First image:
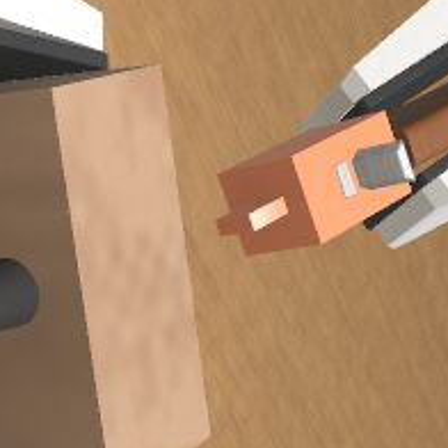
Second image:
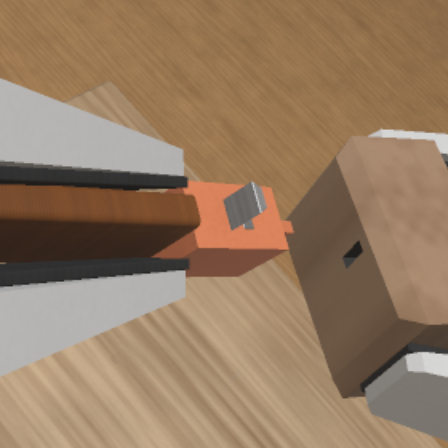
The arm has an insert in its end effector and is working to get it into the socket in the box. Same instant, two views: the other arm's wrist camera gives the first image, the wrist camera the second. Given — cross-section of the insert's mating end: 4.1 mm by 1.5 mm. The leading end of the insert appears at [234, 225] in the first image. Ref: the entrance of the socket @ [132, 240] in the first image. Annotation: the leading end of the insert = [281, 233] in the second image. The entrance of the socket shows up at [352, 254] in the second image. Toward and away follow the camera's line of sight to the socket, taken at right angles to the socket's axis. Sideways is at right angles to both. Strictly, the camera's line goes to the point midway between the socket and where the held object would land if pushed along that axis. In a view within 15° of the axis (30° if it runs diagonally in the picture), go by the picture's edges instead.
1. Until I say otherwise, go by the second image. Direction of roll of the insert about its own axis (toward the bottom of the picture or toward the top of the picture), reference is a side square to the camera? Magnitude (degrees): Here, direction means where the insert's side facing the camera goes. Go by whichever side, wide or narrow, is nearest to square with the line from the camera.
Up, 23.9 deg
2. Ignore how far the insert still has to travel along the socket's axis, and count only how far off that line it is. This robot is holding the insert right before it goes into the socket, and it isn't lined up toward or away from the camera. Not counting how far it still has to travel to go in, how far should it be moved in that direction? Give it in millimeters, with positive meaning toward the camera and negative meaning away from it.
-1.6 mm
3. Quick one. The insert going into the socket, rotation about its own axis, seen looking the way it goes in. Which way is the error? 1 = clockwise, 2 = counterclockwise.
1
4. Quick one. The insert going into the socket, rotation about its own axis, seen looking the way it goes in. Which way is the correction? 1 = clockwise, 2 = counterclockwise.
2
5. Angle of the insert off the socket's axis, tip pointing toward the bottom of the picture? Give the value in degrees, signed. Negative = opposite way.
1.0
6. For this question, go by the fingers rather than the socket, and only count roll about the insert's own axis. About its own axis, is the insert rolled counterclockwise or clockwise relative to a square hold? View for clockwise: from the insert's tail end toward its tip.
Counterclockwise
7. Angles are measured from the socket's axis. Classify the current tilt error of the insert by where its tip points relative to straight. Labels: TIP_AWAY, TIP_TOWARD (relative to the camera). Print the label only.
TIP_AWAY
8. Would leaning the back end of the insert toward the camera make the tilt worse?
Yes
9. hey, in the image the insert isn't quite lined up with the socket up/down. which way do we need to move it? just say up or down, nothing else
down
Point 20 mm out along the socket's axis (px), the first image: [247, 191]
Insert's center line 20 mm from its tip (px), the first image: [369, 154]
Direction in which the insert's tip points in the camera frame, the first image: [-0.70, 0.34, -0.62]
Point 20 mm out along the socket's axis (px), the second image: [214, 256]
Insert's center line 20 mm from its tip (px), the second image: [153, 229]
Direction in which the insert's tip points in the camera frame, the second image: [0.76, 0.03, 0.64]
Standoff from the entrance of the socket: 11.6 mm
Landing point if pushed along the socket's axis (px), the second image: [359, 233]
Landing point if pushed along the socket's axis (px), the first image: [165, 257]
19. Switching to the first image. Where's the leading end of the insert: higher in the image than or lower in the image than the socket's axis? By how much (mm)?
Lower, 2.3 mm
